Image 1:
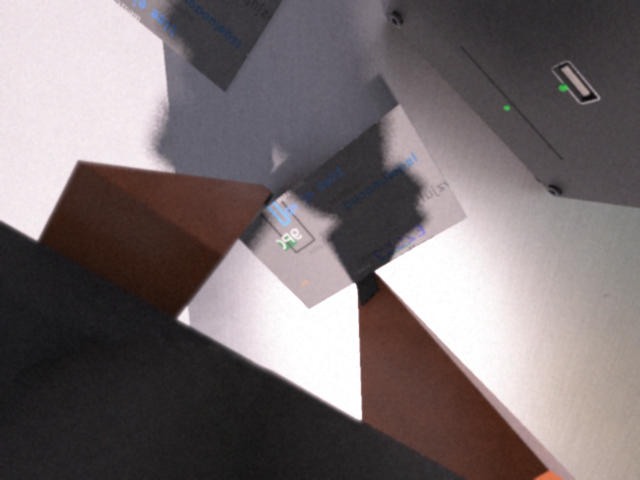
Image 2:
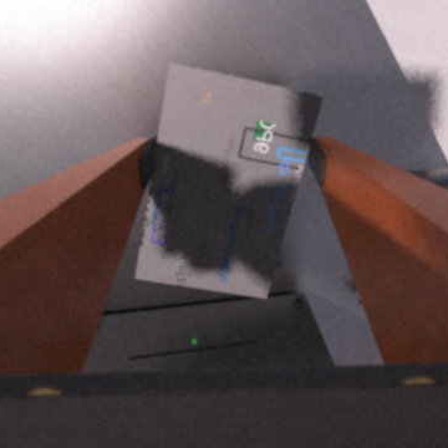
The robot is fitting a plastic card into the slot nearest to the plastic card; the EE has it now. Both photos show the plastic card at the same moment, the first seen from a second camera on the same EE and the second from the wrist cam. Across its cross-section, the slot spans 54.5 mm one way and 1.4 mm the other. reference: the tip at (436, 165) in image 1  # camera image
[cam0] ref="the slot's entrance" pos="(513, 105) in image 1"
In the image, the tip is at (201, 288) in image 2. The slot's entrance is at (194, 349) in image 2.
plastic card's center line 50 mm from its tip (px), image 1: (333, 234)
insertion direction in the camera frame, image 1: [0.67, -0.71, -0.22]
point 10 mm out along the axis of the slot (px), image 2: (194, 333)
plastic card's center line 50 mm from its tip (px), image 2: (227, 175)
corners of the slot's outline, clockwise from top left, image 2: (130, 356), (254, 340), (255, 343), (130, 359)
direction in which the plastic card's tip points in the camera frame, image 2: [-0.22, 0.94, 0.25]
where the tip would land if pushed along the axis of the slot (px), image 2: (202, 339)
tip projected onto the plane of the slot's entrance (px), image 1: (500, 101)
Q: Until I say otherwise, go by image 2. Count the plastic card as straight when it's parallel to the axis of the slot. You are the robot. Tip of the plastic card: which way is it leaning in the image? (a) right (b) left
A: b
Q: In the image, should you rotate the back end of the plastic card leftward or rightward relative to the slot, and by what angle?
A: Leftward, 10.8°
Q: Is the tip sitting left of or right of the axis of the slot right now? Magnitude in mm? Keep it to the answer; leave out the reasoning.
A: right, 3 mm
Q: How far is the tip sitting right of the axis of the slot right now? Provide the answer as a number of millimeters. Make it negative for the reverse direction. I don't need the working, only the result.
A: 3
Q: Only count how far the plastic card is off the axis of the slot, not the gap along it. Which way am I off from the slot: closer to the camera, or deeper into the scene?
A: Deeper into the scene.
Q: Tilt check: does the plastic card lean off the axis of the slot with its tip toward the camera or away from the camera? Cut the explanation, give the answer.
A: toward
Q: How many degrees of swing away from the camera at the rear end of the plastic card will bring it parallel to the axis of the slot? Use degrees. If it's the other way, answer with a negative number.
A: -6.8
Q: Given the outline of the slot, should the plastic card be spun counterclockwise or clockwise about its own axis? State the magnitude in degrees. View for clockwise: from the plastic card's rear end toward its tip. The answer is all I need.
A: counterclockwise, 8.2 degrees
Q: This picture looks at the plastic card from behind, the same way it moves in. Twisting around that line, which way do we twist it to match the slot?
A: Counterclockwise.
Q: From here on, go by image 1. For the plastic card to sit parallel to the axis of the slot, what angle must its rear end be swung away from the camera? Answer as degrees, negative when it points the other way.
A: -3.2
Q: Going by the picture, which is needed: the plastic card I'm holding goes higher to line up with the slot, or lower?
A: lower
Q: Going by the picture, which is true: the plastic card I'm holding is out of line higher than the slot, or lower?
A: higher
